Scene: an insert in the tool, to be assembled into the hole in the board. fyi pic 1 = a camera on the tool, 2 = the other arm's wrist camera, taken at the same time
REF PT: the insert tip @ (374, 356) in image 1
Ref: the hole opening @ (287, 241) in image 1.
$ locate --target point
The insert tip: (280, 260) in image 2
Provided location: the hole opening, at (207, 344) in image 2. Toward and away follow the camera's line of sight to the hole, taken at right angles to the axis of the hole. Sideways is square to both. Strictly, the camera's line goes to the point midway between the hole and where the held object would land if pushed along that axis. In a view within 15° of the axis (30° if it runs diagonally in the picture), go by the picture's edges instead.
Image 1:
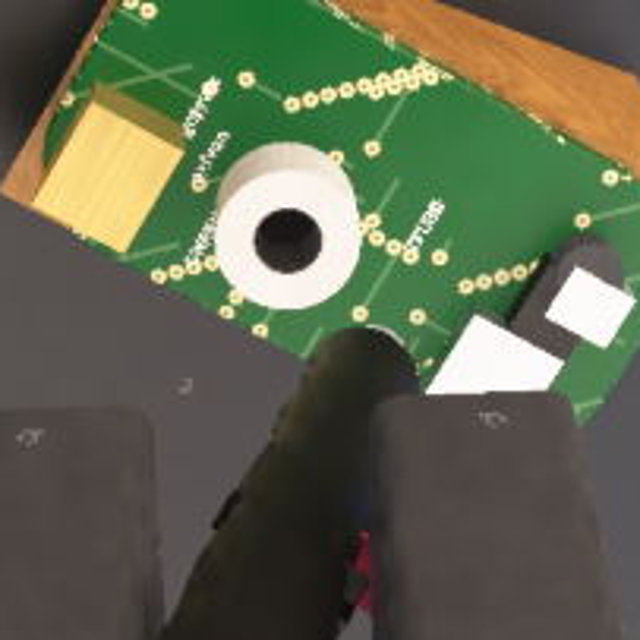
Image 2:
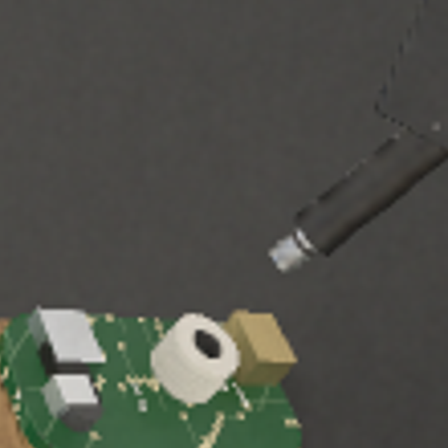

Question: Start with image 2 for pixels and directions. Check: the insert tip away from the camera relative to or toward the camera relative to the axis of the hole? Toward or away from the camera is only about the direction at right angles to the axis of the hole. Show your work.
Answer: Image 2: tip at (280, 260), hole at (207, 344)
Image 1: tip at (374, 356), hole at (287, 241)
Let g be the gap along the axis, d the offset away from image 2's camera, and s the offset to the right in image 2
s ≈ -0.2 mm
In image 2 it looks 16.0 mm out along the axis: 0.81 g + 0.58 d = 16.0
In image 1 it looks 5.4 mm across the axis (right is positive): -1.0 d - 0.02 s = 5.4
Solving: g = 23.6 mm, d = -5.4 mm
=> Toward
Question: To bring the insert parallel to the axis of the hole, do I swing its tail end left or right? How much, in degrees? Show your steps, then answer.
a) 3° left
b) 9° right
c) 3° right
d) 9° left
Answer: Tip at (280, 260)
20 mm back along its center line: (383, 177)
If it were straight, that would be at (361, 169)
The difference has a component of 21.3 px right
At about 7.14 px/mm, that's 21.3 / 7.14 = 3.0 mm
Its tail end leans asin(3.0 / 20) = 9° that way, so its tip points left
=> d
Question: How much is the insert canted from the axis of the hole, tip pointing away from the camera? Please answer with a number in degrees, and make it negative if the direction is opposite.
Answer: -10
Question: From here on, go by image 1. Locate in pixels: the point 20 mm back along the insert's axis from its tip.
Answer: (332, 447)
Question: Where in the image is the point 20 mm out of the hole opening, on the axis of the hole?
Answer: (295, 340)
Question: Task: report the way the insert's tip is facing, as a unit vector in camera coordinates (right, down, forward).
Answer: [0.17, -0.09, 0.98]
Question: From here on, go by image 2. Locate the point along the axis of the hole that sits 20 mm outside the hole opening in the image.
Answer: (280, 262)
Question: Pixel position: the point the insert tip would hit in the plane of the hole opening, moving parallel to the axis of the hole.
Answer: (193, 358)
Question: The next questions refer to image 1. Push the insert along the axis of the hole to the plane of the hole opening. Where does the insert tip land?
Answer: (354, 237)
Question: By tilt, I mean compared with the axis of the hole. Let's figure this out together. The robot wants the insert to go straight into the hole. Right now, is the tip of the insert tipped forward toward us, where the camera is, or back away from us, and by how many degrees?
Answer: Back away from us, 9 degrees.
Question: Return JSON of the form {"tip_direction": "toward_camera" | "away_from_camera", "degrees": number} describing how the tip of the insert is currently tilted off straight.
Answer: {"tip_direction": "away_from_camera", "degrees": 9}
